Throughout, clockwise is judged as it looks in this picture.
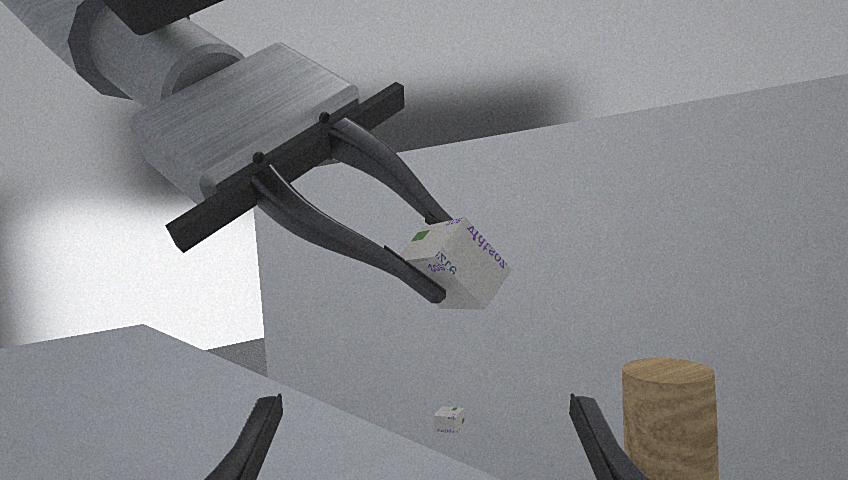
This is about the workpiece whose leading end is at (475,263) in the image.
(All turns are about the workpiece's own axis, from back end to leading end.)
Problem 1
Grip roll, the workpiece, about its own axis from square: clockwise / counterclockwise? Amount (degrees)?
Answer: 11.3° counterclockwise
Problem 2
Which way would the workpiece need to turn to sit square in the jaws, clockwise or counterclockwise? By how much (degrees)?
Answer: 11.3° clockwise
